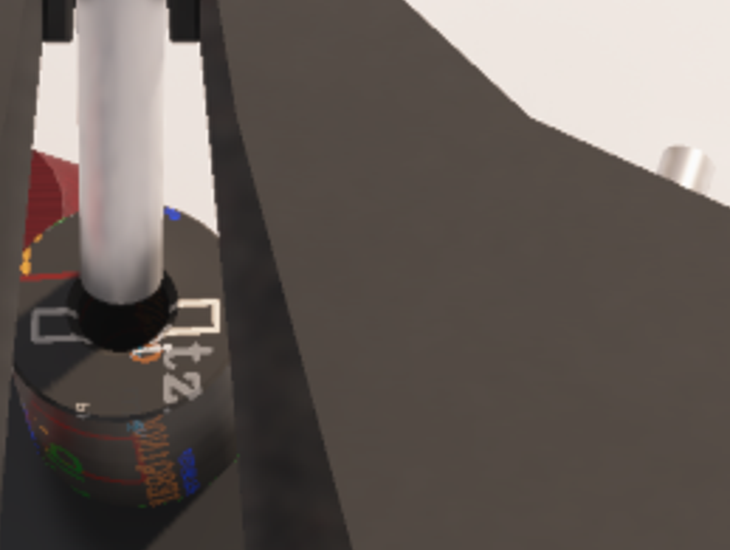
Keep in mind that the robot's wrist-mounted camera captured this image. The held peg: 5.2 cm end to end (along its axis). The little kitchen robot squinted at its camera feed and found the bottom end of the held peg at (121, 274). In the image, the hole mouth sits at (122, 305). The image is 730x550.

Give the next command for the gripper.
Tilt the held peg's tail end 9° to the left and 13° toward the viewer, pivoting on its lower end. Shift the held peg 2.4 mm toward the viewer. Then slide it straight in.
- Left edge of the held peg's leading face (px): (80, 278)
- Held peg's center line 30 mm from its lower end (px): (121, 12)
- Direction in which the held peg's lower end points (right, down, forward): [0.00, 0.84, 0.55]
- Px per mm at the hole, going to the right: 11.0
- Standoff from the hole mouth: 1.2 mm
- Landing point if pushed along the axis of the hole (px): (122, 281)
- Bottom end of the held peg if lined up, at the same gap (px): (120, 298)
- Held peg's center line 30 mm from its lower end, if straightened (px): (80, 81)
